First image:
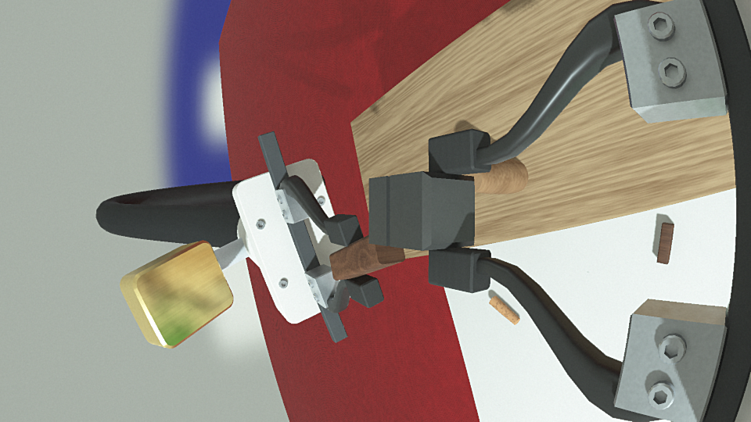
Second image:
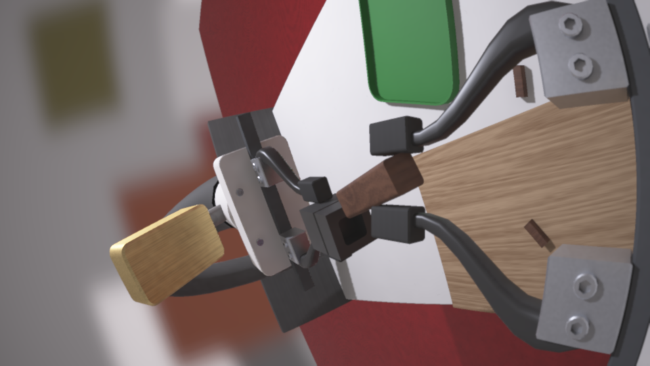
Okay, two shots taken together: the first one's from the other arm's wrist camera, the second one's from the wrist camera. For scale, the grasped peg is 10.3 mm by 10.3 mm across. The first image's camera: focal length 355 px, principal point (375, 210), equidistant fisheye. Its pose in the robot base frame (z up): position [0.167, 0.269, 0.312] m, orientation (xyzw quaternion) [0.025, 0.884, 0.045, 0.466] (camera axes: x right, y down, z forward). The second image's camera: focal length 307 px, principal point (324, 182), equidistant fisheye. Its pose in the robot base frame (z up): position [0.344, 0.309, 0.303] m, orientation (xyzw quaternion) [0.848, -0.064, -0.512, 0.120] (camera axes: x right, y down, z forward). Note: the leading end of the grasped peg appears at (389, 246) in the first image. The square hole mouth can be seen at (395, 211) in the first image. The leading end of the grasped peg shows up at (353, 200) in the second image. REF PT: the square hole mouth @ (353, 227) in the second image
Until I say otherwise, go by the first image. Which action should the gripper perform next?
Swing the grasped peg's tail end 18° toward the top of the picture, pivoting on its leading end. Shift the grasped peg 11 mm toward the top of the picture and 2 mm nearer to the camera. Then guide it straight in.
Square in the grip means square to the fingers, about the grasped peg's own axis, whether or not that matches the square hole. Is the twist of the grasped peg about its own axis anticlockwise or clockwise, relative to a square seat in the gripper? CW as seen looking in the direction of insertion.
Anticlockwise
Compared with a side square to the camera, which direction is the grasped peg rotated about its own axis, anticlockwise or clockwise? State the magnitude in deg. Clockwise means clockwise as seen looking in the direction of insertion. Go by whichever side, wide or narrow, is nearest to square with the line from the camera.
14° anticlockwise
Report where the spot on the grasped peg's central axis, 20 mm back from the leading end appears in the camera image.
(357, 259)
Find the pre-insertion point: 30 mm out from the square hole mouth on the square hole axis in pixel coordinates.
(345, 211)
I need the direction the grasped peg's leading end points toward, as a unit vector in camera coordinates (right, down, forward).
[0.53, -0.32, -0.79]
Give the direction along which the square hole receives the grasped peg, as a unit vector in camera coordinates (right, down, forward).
[0.56, 0.00, -0.83]
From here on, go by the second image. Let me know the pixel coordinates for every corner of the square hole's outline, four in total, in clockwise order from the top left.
(337, 221), (360, 209), (368, 234), (346, 246)
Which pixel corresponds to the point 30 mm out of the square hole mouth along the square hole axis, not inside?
(410, 241)
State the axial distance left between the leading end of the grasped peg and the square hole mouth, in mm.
4
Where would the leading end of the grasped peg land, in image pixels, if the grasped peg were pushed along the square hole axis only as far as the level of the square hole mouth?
(346, 199)
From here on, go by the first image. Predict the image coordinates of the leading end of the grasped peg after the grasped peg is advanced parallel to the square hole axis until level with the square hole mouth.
(397, 247)
